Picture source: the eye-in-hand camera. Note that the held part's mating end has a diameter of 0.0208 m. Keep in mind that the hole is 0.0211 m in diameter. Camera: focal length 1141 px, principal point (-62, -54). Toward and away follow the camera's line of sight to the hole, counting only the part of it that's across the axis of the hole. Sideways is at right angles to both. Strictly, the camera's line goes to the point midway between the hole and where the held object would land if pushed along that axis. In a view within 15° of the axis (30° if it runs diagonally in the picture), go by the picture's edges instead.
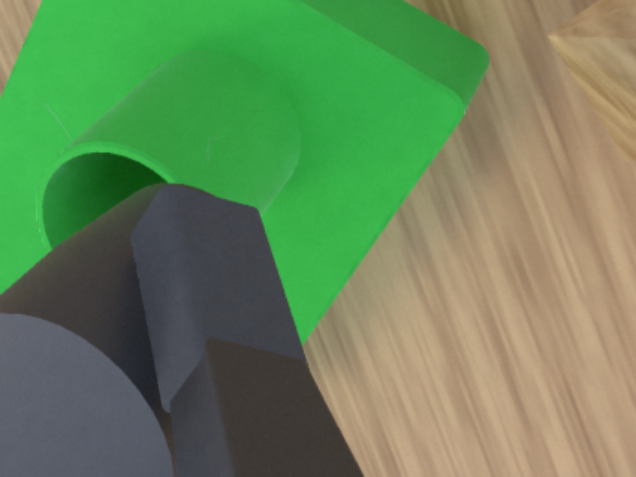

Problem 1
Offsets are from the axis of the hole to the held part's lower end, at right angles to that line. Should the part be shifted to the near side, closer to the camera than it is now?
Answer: No
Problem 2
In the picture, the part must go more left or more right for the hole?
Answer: More left
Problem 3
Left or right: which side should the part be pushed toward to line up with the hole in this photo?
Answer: left
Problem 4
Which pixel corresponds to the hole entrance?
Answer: (119, 233)
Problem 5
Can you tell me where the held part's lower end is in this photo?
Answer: (188, 259)
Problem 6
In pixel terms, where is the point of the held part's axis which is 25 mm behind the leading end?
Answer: (76, 400)
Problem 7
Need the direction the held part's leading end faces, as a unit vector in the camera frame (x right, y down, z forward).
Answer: [0.56, -0.27, 0.78]
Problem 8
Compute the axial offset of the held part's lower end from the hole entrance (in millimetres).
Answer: 12.3 mm
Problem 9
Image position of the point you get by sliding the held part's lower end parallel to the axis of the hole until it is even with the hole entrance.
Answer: (230, 206)
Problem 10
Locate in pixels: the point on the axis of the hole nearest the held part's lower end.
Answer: (71, 284)
